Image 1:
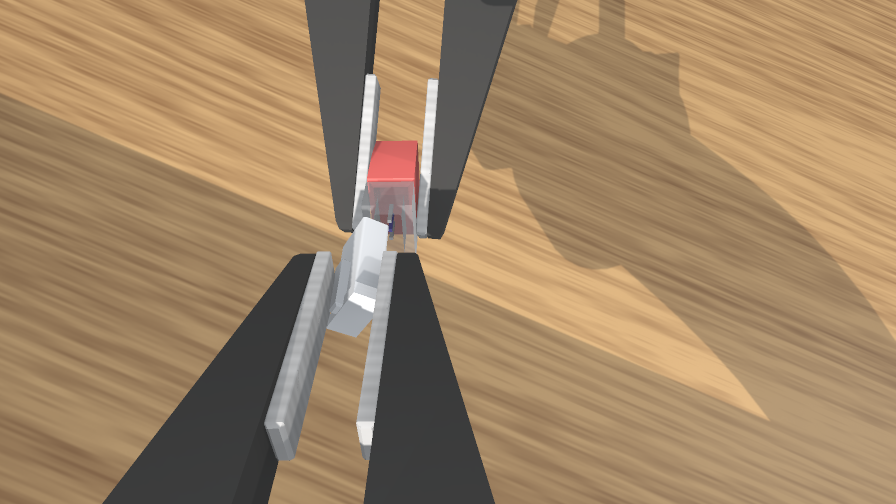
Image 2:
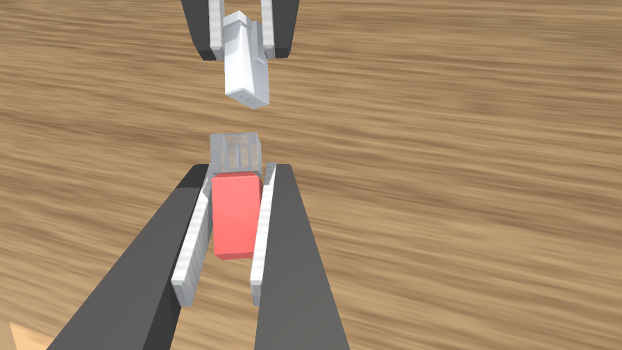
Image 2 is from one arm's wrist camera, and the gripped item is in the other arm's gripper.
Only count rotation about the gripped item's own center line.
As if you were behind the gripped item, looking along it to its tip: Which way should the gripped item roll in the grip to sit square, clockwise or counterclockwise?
Counterclockwise
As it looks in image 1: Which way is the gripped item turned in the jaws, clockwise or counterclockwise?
Clockwise
